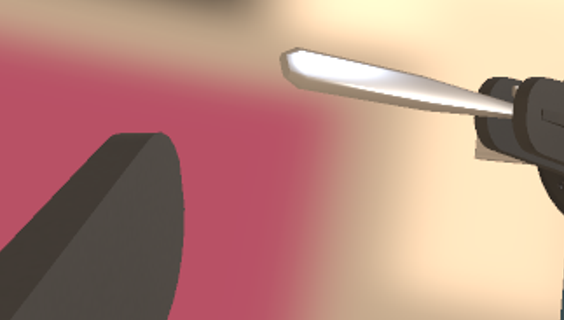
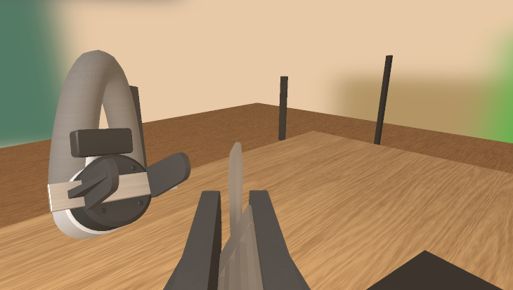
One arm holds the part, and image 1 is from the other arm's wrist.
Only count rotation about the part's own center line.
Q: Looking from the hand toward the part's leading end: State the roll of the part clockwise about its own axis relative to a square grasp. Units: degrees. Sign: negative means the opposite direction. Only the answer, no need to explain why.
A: 28

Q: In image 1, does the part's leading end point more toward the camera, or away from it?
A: Toward
